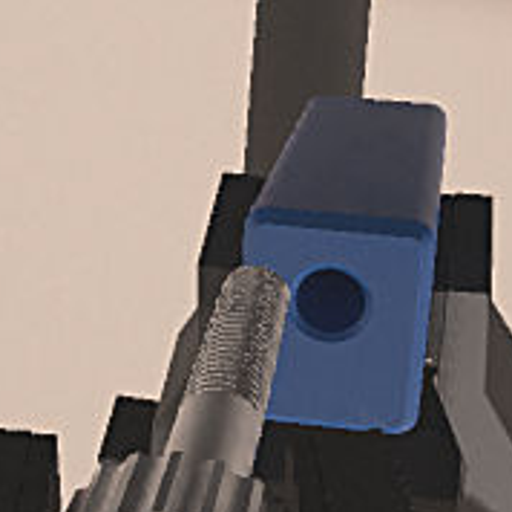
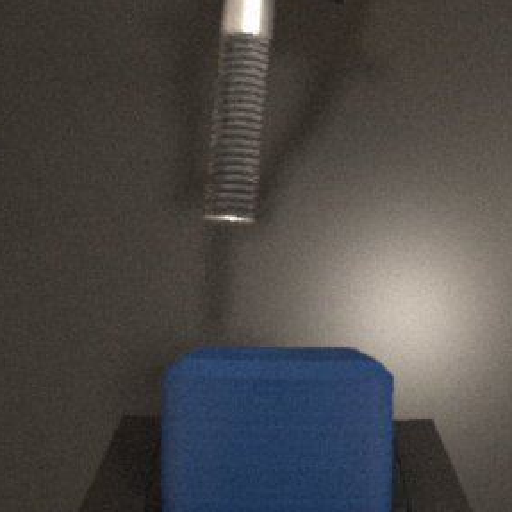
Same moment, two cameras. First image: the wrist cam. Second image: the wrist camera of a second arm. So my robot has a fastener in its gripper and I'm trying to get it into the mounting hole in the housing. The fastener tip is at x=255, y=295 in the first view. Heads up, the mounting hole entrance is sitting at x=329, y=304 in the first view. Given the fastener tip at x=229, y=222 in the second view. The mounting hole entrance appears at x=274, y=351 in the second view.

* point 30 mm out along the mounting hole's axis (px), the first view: x=293, y=421
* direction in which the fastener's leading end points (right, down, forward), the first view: [0.16, -0.25, 0.95]
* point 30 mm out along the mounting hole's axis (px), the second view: x=277, y=122
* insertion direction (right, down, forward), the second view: [-0.01, 0.98, -0.18]
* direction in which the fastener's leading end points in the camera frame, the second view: [-0.07, 0.99, -0.15]
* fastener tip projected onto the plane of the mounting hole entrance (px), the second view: x=226, y=346
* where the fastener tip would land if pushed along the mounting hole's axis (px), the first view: x=280, y=238

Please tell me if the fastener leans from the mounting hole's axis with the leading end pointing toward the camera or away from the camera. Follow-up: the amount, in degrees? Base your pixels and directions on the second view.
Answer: away, 2 deg

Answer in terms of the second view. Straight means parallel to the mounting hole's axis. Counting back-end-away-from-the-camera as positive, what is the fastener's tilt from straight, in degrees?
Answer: -2 degrees

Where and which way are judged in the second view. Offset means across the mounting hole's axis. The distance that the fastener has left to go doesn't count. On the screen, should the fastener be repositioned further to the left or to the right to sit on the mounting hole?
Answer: It should be repositioned further to the right.

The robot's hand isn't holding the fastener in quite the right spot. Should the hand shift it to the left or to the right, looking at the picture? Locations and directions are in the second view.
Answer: It should shift it to the right.

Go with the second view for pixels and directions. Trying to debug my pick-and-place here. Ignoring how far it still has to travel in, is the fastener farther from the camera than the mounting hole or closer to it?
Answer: Farther

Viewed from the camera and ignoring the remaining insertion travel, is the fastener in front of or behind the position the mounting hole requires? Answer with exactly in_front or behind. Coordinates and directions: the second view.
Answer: behind

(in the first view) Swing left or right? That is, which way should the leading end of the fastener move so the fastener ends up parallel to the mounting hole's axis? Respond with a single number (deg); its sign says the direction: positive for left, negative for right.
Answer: -4

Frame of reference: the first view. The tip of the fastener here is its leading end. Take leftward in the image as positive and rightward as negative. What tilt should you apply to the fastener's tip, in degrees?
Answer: -4°
